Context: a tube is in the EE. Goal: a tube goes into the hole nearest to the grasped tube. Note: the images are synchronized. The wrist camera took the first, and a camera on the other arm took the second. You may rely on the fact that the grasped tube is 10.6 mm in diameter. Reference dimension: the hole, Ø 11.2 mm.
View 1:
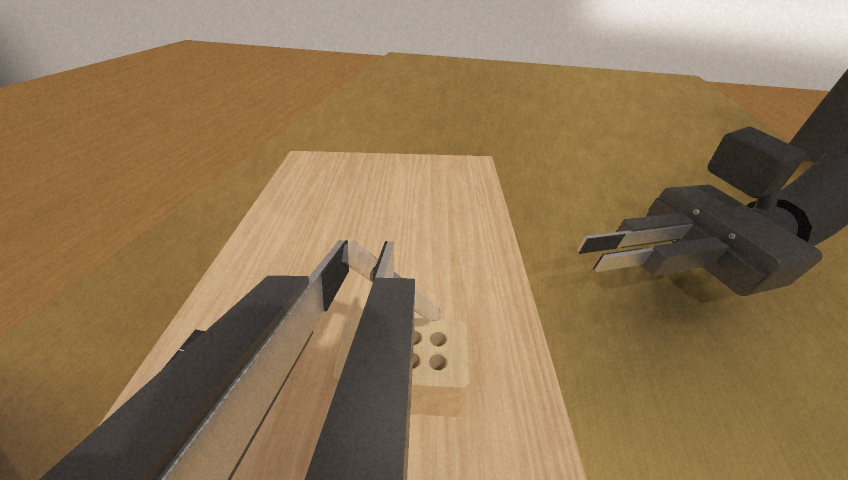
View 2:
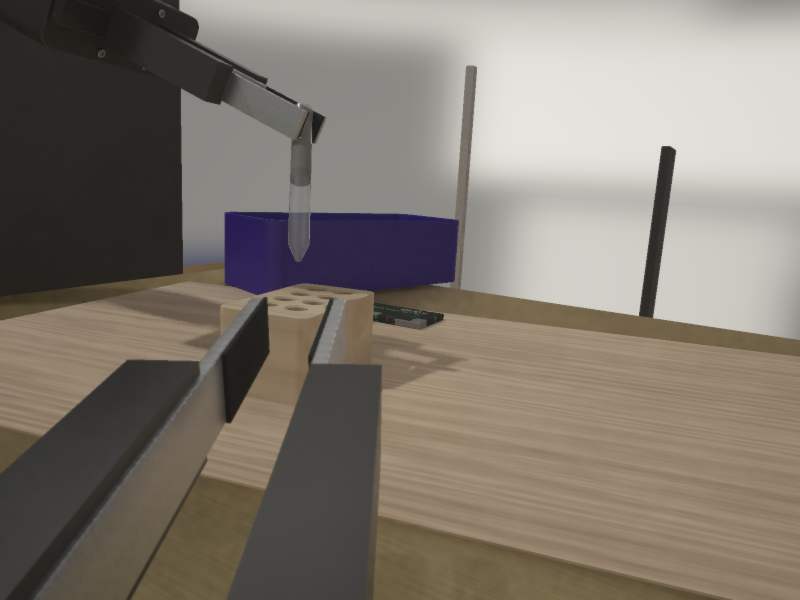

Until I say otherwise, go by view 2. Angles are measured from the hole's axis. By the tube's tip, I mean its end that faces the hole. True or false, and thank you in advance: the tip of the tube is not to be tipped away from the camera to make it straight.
False
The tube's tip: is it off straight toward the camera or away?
Toward, by 33°.
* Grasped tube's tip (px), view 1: [439, 318]
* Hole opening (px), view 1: [438, 338]
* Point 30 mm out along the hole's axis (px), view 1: [440, 310]
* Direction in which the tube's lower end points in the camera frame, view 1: [0.47, 0.49, 0.74]
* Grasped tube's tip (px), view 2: [298, 261]
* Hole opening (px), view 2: [297, 308]
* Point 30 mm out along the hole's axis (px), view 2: [299, 247]
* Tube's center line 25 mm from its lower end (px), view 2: [299, 215]
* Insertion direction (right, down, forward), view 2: [-0.06, 0.98, 0.19]
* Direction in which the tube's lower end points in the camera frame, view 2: [0.04, 0.93, -0.37]
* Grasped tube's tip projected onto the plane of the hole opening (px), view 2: [297, 307]
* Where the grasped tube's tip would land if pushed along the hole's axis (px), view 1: [437, 338]
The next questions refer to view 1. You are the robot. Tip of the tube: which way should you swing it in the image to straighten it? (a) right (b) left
b
